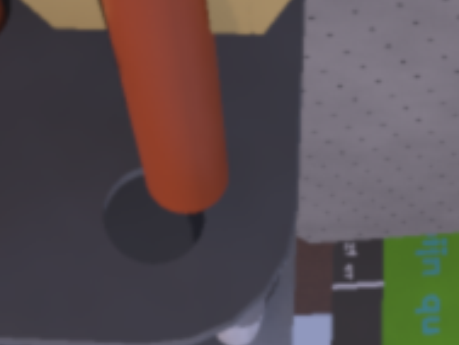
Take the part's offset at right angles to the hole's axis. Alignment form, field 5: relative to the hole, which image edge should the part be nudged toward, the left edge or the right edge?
Left edge
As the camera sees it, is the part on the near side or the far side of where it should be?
the far side
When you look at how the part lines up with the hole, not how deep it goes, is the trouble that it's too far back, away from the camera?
Yes
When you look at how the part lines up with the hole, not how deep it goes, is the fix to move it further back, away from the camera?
No
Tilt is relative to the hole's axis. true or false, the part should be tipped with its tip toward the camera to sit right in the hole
false
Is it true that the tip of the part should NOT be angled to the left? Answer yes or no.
no
